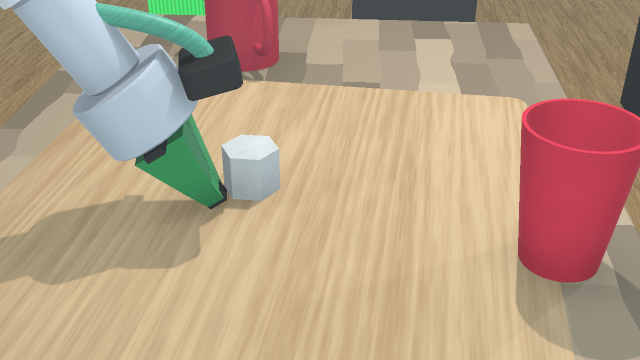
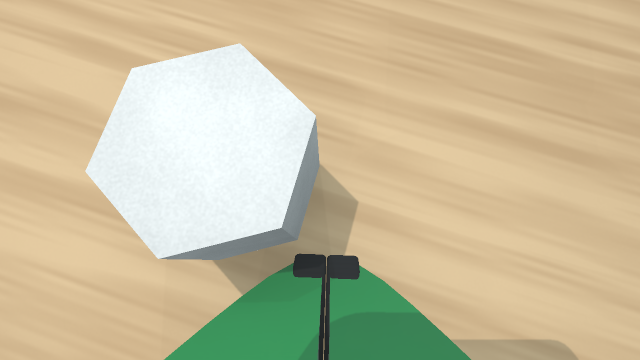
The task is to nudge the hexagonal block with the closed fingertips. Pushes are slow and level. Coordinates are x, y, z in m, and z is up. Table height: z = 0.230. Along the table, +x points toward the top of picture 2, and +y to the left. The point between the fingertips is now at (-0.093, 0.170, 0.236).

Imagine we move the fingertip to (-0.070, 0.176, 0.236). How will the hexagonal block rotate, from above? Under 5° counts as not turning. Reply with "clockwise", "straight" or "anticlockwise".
anticlockwise

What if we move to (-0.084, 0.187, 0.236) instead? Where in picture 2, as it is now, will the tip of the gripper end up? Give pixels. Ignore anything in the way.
(265, 248)

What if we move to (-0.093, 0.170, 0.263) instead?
(325, 287)

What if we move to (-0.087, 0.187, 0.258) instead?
(248, 258)

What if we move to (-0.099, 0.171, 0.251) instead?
(325, 314)

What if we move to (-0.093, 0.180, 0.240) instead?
(288, 281)
